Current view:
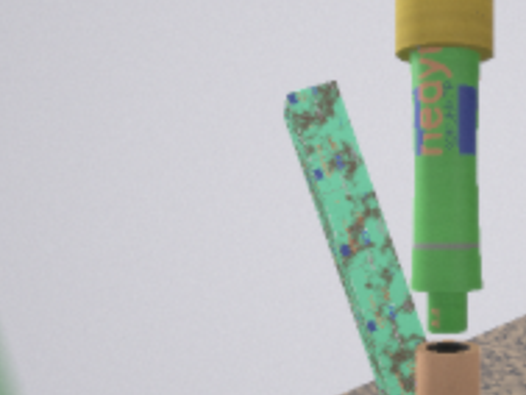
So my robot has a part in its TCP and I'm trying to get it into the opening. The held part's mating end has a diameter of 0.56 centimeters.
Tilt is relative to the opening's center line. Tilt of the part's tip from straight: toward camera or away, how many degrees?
Toward, 4°
